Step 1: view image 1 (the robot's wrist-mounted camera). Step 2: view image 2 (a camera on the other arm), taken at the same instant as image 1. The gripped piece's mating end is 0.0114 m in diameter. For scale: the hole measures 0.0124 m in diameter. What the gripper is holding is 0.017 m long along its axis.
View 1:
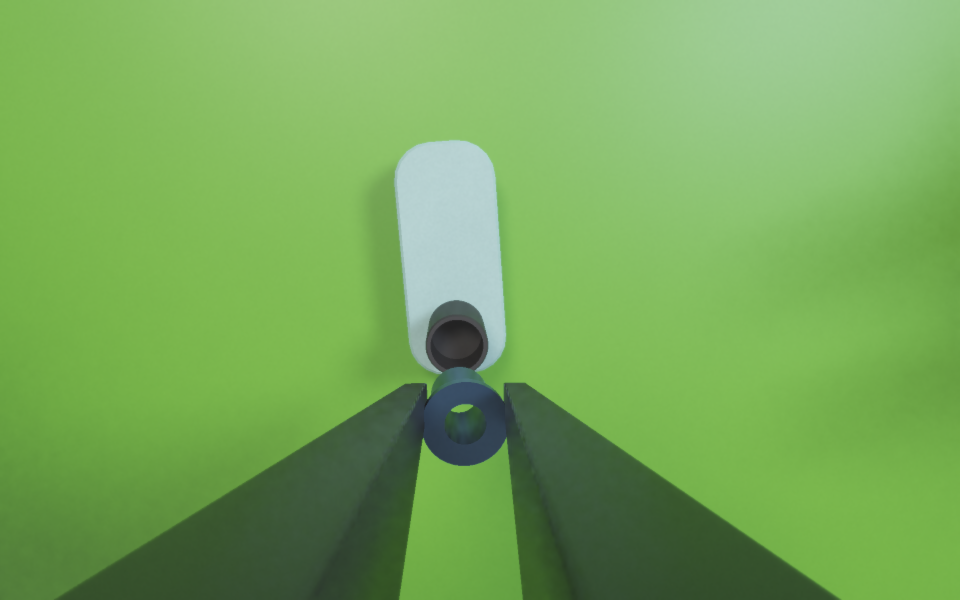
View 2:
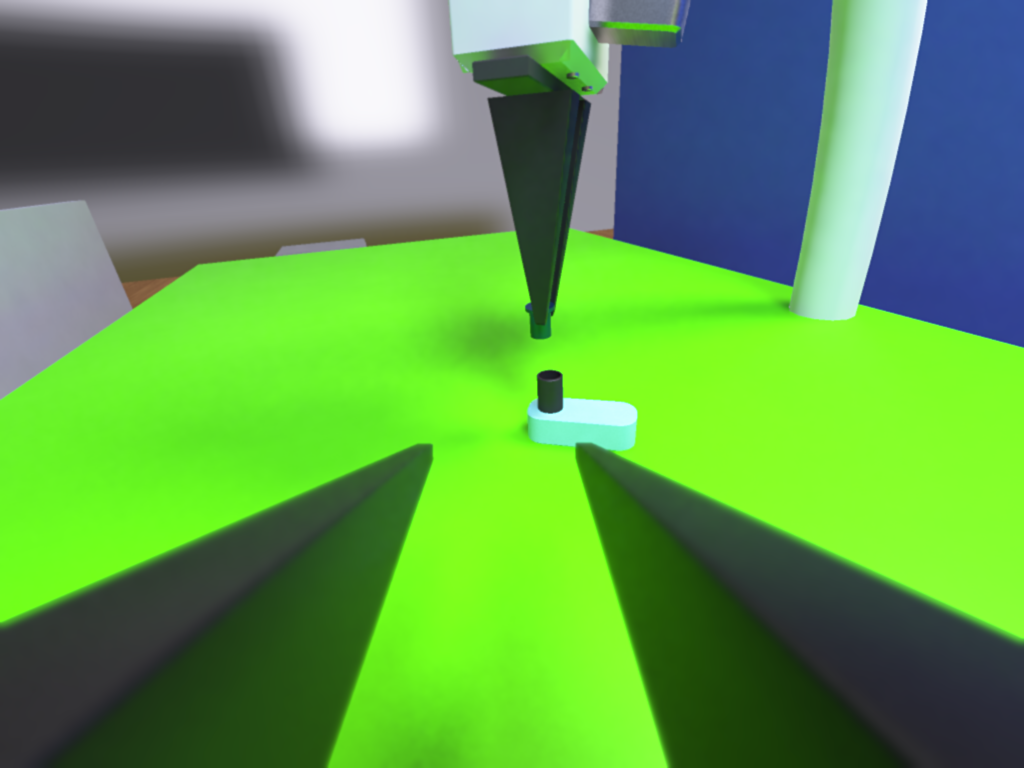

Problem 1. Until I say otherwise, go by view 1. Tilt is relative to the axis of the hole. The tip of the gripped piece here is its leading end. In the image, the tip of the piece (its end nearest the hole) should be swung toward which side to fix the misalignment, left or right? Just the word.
right
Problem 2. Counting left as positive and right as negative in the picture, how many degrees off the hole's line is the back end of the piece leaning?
-3°
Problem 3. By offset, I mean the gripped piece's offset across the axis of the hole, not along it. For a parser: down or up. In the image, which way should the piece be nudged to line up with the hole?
up
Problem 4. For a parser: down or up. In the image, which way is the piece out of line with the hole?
down
